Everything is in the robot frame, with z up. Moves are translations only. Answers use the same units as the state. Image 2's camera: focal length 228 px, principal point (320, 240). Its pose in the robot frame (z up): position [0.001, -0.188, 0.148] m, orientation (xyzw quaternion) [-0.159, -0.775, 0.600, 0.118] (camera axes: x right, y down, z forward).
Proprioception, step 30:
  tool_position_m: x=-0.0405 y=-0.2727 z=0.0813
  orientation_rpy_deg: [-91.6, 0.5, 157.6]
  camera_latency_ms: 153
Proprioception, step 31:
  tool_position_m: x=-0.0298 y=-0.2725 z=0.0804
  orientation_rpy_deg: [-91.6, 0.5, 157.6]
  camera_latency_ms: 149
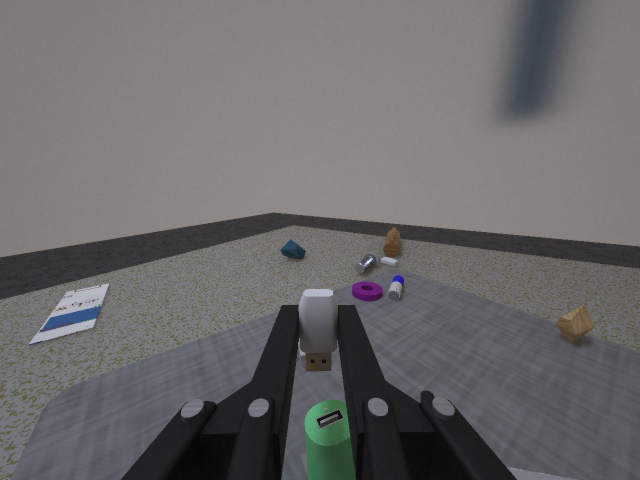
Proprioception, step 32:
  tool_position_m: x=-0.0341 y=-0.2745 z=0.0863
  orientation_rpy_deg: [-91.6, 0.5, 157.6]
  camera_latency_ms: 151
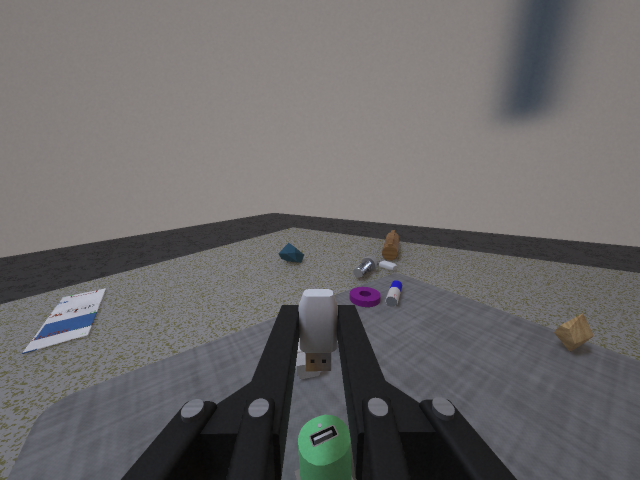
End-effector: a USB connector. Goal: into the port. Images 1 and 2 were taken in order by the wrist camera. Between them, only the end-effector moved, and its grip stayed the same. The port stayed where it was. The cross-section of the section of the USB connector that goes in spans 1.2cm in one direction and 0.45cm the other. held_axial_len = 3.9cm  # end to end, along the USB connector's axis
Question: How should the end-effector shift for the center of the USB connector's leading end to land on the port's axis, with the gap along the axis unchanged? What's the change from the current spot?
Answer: x=0.0002 y=0.0033 z=0.0003
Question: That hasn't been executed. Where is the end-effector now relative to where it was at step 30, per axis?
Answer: x=0.0064 y=-0.0018 z=0.0050
